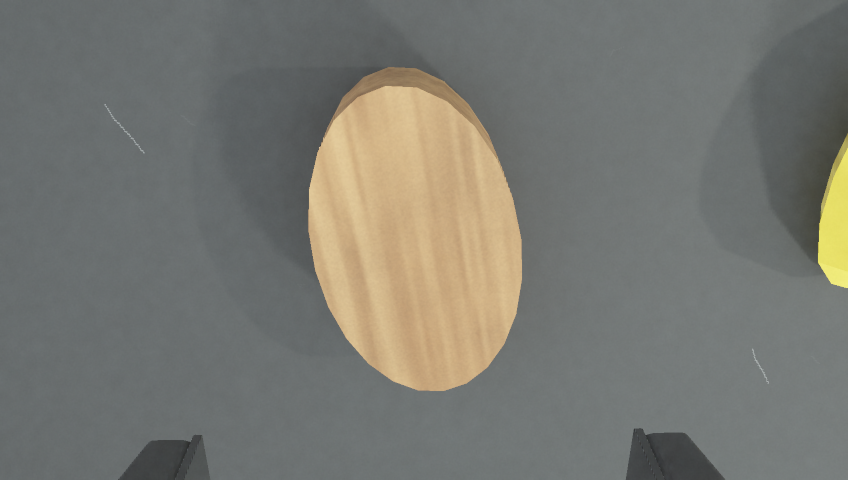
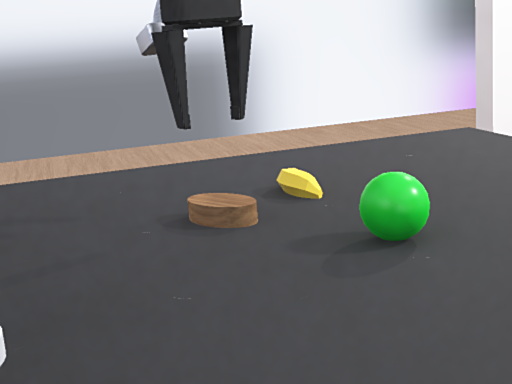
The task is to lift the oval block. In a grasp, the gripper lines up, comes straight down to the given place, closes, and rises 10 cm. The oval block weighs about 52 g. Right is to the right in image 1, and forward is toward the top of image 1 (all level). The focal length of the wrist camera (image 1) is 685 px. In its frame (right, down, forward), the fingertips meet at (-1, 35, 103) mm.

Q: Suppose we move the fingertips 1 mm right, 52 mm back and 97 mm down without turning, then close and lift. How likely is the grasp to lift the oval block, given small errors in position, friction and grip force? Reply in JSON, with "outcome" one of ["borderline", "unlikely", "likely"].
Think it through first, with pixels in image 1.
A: Open fingertips: (318, 370) and (520, 367)
Their height above the table: 7 mm
Way in: clear.
The fingers overlap it by 15 mm from their tips.
They meet a corner or a slope.
That's too steep for friction to hold.
Answer: {"outcome": "unlikely"}
